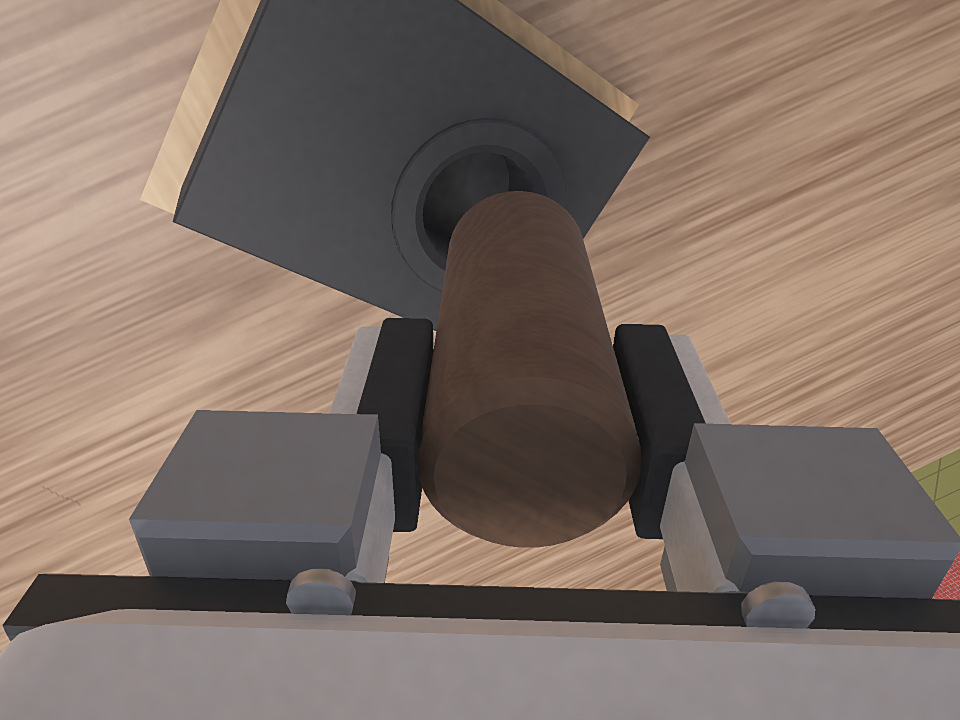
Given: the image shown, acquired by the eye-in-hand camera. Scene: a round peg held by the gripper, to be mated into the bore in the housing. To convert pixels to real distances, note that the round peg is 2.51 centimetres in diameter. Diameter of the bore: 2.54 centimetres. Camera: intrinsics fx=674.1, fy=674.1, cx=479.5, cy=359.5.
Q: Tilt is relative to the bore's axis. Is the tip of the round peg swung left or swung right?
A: It's swung right.
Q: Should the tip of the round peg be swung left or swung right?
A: It should be swung left.
